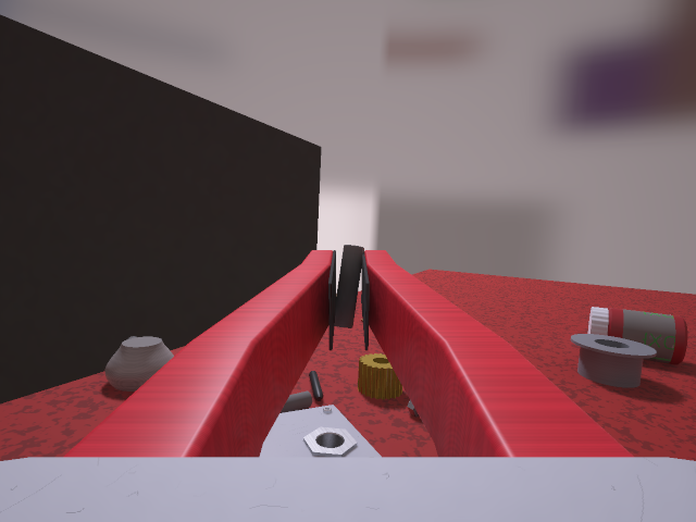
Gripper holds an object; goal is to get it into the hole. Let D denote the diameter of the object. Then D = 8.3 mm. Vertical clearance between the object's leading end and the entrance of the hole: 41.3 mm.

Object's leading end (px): (342, 326)
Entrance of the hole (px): (330, 439)
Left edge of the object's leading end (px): (332, 324)
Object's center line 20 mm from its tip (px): (349, 276)
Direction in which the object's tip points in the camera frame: [-0.14, 0.99, -0.04]
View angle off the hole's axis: 60 degrees
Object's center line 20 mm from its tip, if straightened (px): (345, 275)
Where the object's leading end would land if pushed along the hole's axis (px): (337, 426)
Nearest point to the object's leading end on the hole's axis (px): (335, 333)
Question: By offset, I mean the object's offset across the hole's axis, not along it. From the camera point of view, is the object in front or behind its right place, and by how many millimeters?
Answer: Behind, 10.5 mm
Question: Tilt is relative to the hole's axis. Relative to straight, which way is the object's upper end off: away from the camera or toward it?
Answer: Its upper end is off away from the camera.
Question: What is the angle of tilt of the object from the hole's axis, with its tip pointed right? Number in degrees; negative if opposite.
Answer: -5
